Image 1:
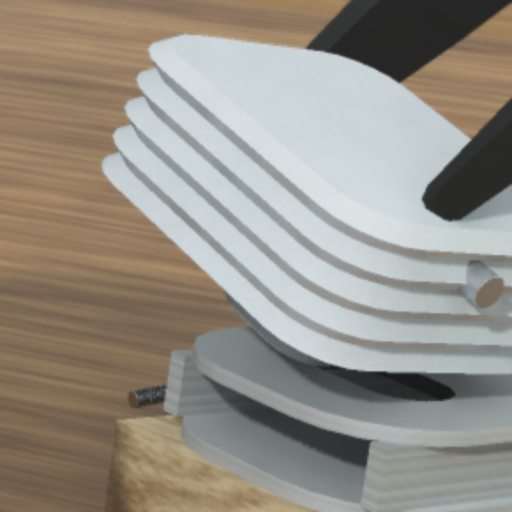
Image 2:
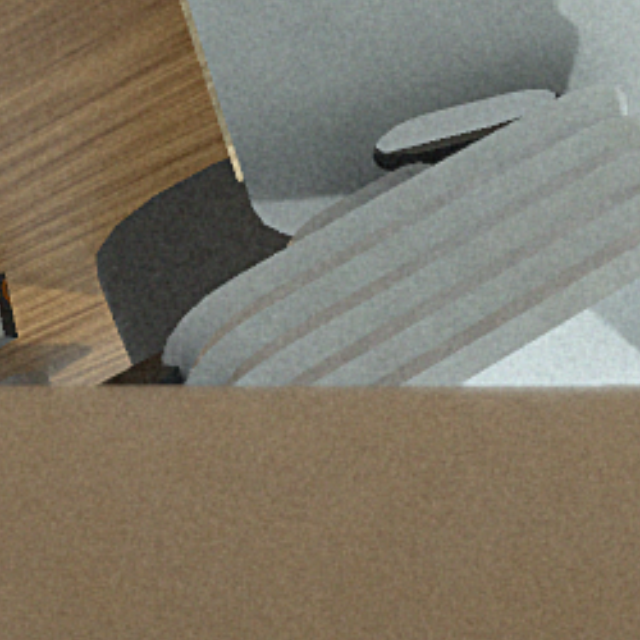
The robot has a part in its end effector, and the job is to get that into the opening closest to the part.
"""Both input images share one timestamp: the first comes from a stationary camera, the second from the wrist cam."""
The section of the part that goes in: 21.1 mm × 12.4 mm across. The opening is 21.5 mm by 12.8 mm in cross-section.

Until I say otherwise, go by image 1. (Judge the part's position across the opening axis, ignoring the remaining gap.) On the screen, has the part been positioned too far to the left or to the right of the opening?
It has been positioned too far to the left.
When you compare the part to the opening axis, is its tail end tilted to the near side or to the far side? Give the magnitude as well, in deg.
9° to the near side
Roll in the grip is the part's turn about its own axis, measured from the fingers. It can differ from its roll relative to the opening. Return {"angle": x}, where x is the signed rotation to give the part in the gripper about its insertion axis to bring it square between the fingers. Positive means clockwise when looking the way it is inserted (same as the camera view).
{"angle": 3}
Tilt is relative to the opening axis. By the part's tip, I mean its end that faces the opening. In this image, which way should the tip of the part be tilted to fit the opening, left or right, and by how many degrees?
Right, 15 degrees
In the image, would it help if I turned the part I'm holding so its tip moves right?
Yes
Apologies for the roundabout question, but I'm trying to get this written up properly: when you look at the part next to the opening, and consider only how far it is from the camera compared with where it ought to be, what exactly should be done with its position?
Move it closer to the camera
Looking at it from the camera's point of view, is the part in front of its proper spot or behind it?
behind
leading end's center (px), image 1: (282, 327)
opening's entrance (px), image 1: (382, 376)
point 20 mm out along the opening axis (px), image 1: (405, 234)
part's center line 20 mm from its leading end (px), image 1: (338, 202)
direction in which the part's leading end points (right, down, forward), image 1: [-0.37, 0.87, 0.33]
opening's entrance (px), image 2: (470, 132)
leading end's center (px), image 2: (362, 216)
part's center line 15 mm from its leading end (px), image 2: (431, 317)
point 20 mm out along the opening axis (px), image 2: (522, 294)
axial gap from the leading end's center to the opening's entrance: 0.34 cm
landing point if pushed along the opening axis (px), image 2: (354, 190)
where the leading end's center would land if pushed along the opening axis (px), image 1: (278, 351)
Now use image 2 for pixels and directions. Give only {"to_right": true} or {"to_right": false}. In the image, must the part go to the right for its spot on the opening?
{"to_right": true}
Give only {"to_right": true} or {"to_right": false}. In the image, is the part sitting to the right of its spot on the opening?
{"to_right": false}
